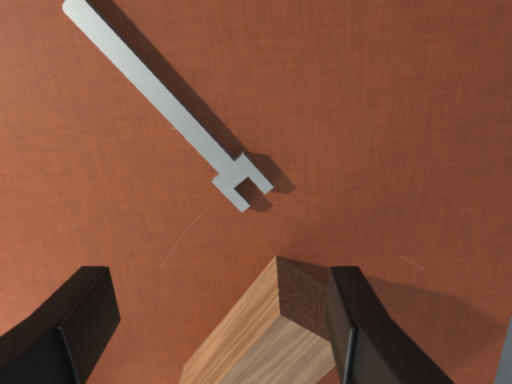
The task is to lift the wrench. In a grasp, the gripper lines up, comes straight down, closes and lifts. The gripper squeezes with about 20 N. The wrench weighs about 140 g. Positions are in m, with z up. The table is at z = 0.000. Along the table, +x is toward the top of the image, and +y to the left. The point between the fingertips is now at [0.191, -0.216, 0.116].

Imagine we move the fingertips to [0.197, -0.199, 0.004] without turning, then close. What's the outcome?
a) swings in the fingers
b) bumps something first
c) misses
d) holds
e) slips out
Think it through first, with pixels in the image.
Open fingertips: [162, 172] and [269, 172]
Their height above the table: 0.004 m
Way in: a finger hits the wrench at [269, 182].
Answer: b

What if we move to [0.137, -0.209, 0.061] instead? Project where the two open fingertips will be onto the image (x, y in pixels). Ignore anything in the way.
[162, 303] and [287, 304]

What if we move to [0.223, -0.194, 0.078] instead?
[90, 171] and [261, 170]
